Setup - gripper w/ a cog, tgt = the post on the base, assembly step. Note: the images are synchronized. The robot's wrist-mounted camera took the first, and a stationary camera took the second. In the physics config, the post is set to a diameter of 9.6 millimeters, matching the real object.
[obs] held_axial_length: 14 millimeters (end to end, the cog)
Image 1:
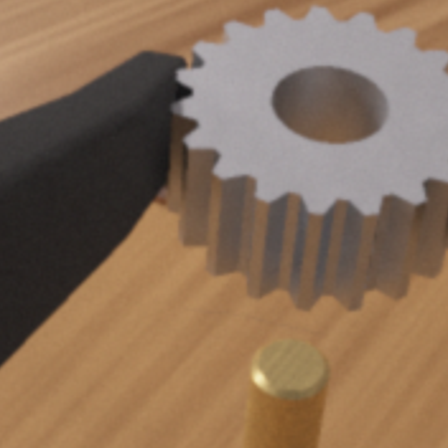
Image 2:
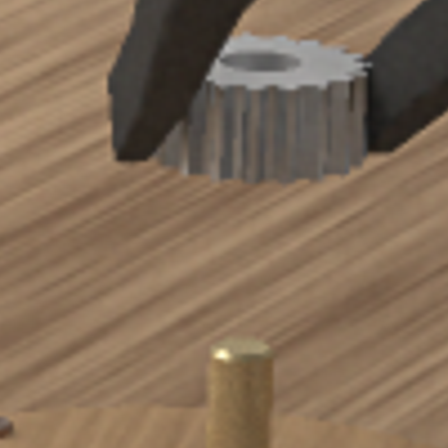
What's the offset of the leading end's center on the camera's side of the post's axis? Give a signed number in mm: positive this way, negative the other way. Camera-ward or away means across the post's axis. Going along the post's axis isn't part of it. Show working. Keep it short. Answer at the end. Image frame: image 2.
Image 2: leading end at [256, 154], post at [242, 346]
Image 1: leading end at [317, 200], post at [291, 364]
Let g be the gap along the axis, d the offset away from image 2's camera, and s the offset to the right in image 2
s ≈ 0.9 mm
In image 2 it looks 27.8 mm out along the axis: 0.95 g + 0.32 d = 27.8
In image 1 it looks 17.6 mm out along the axis: 0.64 g + 0.74 d - 0.22 s = 17.6
Solving: g = 29.9 mm, d = -1.8 mm
Final answer: 1.8
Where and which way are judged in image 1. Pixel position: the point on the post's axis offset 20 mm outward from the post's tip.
[307, 250]
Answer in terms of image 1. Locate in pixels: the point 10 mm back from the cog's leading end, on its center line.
[326, 131]
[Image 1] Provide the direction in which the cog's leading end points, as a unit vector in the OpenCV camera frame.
[-0.14, 0.71, 0.69]
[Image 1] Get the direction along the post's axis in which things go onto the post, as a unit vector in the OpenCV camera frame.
[-0.14, 0.71, 0.69]
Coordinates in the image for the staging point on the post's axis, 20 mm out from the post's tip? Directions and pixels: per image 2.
[247, 216]
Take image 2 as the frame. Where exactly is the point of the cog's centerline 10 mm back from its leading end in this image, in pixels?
[259, 87]
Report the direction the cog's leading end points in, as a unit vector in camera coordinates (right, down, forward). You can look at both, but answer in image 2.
[-0.02, 0.93, 0.36]
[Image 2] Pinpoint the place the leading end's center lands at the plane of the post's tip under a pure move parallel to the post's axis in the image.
[248, 350]
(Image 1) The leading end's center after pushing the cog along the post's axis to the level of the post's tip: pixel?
[292, 376]
